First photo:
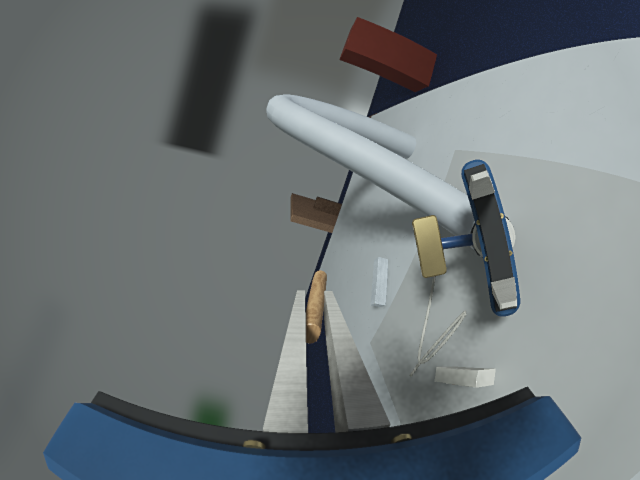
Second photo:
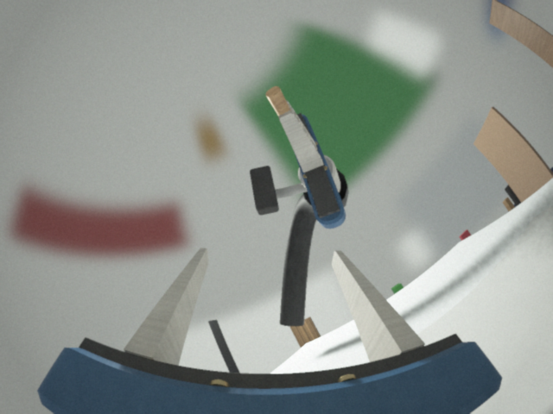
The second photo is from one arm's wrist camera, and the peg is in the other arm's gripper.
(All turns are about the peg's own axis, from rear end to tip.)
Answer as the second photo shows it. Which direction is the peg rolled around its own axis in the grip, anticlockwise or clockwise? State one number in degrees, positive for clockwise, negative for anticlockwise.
-15

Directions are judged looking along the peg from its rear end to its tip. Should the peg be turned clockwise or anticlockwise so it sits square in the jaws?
anticlockwise

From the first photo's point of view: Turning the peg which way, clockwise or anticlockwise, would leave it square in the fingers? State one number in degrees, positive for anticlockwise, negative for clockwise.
+15
